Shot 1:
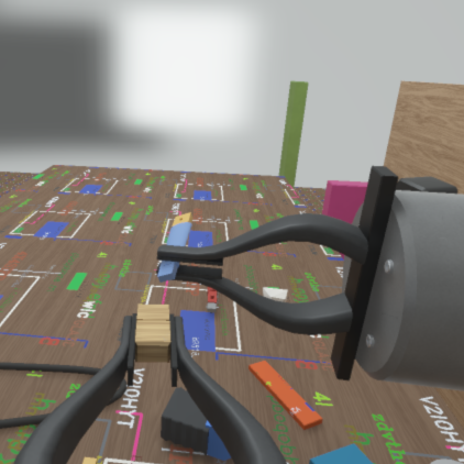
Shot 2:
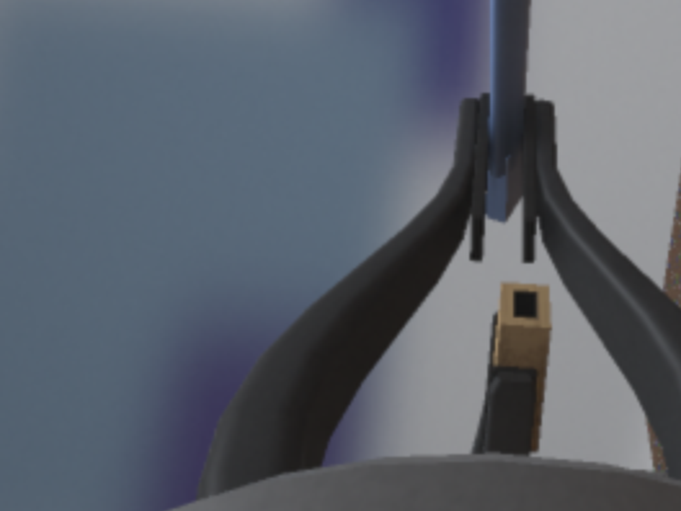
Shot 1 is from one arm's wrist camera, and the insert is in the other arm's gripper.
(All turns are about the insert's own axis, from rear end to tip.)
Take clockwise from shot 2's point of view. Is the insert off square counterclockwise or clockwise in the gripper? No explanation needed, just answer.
clockwise

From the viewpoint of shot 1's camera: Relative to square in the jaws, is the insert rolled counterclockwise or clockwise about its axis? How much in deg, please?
counterclockwise, 21.9 degrees
